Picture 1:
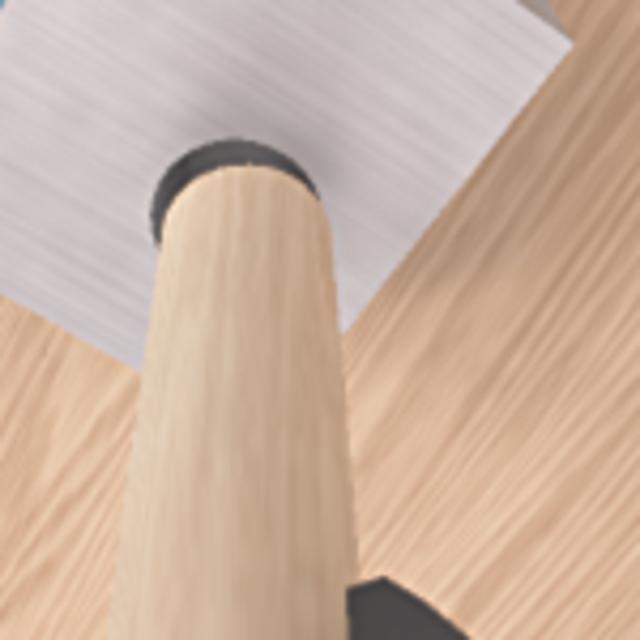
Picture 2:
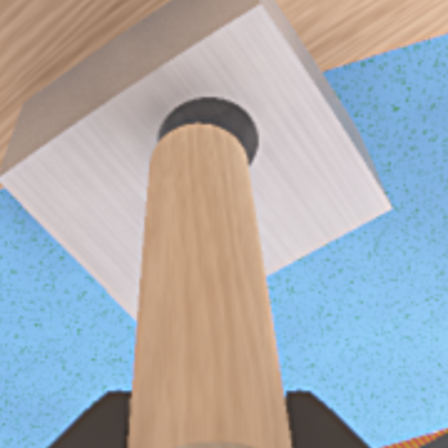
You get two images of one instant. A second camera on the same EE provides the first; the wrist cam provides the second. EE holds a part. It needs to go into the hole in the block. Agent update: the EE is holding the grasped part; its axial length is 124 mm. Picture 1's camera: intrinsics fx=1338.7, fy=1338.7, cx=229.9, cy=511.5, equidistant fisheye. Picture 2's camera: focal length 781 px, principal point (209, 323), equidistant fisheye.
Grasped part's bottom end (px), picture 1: (247, 242)
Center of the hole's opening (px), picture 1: (236, 220)
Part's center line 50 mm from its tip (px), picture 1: (242, 404)
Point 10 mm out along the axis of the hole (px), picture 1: (232, 242)
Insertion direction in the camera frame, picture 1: [0.07, -0.58, 0.81]
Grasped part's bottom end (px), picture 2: (198, 169)
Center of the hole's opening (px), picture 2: (208, 142)
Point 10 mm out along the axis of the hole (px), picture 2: (209, 158)
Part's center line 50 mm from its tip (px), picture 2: (202, 260)
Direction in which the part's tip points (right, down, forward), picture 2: [-0.03, -0.61, 0.79]
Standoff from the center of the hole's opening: 14.6 mm
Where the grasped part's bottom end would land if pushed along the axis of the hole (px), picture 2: (196, 145)
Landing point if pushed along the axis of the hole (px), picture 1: (251, 209)
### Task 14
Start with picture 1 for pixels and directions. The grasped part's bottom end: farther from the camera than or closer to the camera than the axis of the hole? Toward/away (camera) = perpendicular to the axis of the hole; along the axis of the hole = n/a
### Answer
Closer
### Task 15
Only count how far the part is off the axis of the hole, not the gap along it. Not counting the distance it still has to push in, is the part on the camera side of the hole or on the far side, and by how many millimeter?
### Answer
On the camera side, 2.6 mm.
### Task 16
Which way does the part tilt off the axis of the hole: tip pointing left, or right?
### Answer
Left
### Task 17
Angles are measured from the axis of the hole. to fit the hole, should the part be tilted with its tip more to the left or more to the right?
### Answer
right
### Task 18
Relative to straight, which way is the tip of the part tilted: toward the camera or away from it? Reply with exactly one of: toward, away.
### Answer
toward
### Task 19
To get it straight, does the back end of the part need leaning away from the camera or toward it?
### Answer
Toward the camera
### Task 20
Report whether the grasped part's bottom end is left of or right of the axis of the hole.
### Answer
Right
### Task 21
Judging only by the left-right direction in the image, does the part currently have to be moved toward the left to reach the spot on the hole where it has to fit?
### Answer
Yes
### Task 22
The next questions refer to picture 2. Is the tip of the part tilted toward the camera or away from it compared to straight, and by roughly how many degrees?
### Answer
Away from the camera, 4°
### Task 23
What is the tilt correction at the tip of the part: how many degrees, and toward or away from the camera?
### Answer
4° toward the camera
